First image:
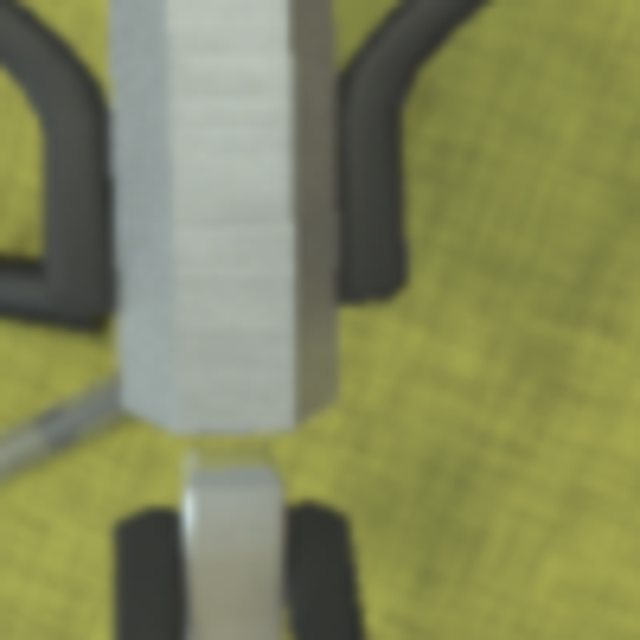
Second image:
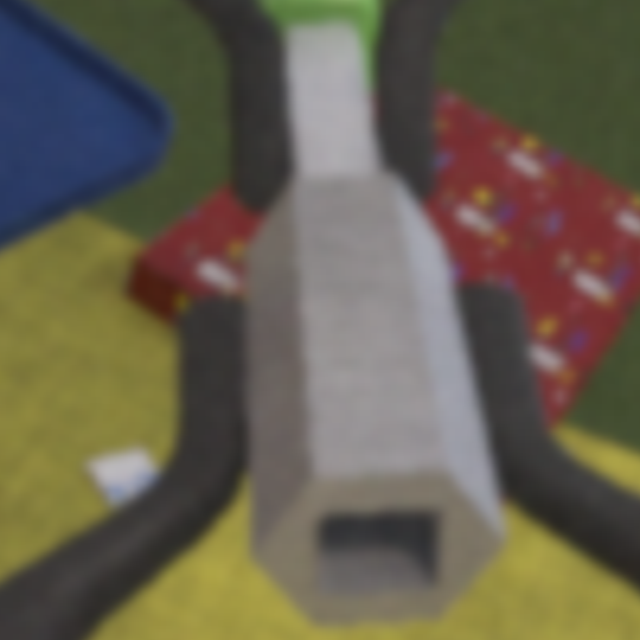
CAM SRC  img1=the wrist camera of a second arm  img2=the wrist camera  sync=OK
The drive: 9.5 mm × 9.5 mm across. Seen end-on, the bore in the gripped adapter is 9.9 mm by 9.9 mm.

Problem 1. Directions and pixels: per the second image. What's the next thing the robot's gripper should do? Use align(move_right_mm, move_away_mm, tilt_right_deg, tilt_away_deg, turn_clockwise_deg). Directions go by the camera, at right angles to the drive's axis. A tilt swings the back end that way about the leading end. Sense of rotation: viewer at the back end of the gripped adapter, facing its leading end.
align(0.0, 0.2, 0, 0, 0)
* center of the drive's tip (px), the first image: (231, 457)
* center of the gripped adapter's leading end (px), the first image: (230, 406)
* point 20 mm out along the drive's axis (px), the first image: (227, 253)
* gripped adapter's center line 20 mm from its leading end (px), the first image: (226, 198)
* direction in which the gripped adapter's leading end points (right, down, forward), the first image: [0.03, 0.99, 0.10]
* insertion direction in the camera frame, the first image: [0.03, 0.99, 0.10]
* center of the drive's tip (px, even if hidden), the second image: (340, 220)
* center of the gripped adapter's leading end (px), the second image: (343, 246)
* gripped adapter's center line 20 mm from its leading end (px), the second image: (357, 364)
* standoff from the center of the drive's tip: 5 mm
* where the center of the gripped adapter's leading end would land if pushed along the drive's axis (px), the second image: (340, 219)
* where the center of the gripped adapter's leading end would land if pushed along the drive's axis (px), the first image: (231, 457)
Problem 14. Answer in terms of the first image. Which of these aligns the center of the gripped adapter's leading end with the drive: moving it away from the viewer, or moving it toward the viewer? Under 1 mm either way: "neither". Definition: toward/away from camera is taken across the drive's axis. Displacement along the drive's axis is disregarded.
neither
